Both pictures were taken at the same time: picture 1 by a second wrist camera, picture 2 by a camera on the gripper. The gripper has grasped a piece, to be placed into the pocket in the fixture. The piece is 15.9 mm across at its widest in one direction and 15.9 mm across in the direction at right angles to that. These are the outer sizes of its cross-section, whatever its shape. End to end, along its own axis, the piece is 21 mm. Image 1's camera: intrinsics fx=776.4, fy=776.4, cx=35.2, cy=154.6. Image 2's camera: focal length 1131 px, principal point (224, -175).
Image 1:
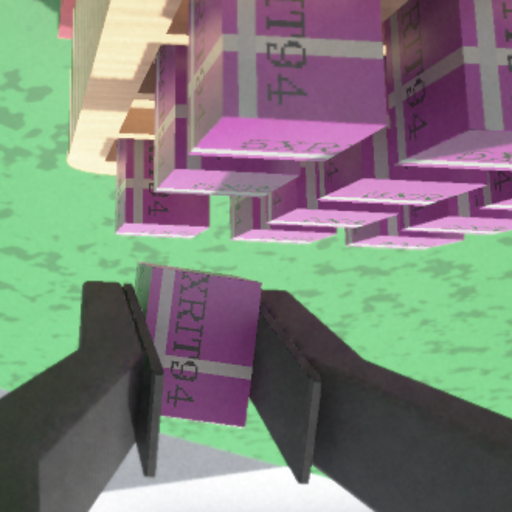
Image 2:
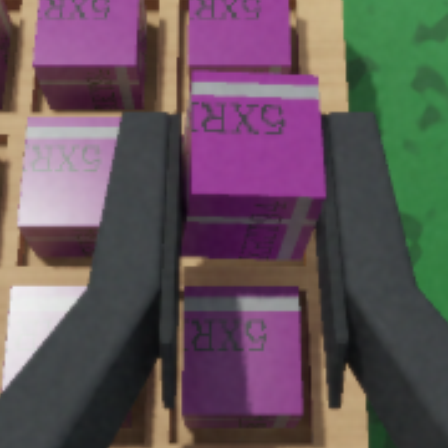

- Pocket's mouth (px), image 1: (185, 120)
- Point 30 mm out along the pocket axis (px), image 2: (241, 140)
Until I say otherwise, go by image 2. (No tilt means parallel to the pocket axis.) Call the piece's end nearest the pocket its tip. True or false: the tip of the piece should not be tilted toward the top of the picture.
False
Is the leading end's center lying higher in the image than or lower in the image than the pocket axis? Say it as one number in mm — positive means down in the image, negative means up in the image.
+6.9
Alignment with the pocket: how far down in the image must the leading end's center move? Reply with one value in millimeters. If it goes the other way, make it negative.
-6.9
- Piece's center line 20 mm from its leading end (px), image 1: (179, 402)
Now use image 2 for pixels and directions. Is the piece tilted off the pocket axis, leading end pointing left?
Yes
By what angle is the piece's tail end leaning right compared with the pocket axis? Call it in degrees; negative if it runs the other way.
+5.2
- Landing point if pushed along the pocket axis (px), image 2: (238, 243)
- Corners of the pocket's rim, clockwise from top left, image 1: (134, 99), (263, 106), (229, 138), (118, 133)
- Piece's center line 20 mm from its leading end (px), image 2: (256, 134)
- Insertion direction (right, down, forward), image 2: [0.00, 0.54, 0.84]
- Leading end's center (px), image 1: (195, 271)
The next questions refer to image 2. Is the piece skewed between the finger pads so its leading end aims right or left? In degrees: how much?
Left, 5.2 deg
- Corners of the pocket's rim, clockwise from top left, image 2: (175, 133), (301, 133), (306, 266), (172, 266)
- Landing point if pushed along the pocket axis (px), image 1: (195, 109)
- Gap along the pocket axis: 26.1 mm
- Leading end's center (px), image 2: (240, 199)
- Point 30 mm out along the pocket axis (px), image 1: (184, 298)
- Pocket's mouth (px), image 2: (239, 198)
